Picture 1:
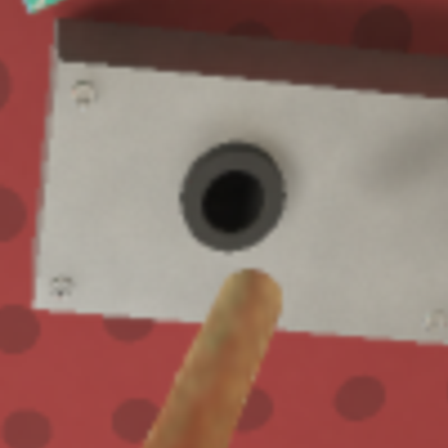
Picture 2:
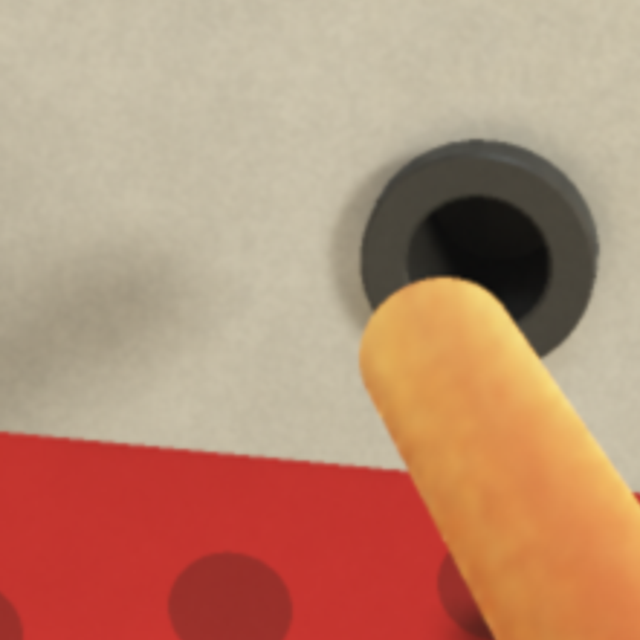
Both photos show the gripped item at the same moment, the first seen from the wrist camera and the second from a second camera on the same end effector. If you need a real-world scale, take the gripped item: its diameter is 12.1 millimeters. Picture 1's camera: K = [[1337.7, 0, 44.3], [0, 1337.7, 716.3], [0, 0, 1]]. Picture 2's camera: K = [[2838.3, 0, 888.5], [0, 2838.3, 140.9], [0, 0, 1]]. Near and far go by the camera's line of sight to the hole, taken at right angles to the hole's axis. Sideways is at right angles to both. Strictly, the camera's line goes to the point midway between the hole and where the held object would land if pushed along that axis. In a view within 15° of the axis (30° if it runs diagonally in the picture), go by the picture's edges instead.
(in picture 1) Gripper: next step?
Tilt the gripped item's back end 17 degrees right and 7 degrees away from the camera, pivoting on its leading end. Move the gripped item 2 mm right and 4 mm toward the camera. Then slide it straight in.
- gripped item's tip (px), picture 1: (250, 300)
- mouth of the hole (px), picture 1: (233, 202)
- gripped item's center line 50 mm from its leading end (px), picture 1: (191, 434)
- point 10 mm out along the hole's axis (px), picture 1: (239, 222)
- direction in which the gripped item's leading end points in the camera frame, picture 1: [0.30, -0.65, 0.70]
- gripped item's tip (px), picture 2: (437, 352)
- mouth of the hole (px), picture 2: (477, 266)
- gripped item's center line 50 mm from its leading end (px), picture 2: (602, 626)
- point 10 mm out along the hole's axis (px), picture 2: (465, 303)
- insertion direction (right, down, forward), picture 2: [-0.04, -0.28, 0.96]
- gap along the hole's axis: 35 mm
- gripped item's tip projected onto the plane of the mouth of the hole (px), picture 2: (482, 217)
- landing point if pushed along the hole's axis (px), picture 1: (229, 225)

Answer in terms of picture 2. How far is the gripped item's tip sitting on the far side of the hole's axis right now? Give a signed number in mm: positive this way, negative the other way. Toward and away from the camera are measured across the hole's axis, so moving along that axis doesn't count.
-5

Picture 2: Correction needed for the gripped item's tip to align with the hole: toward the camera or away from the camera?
away
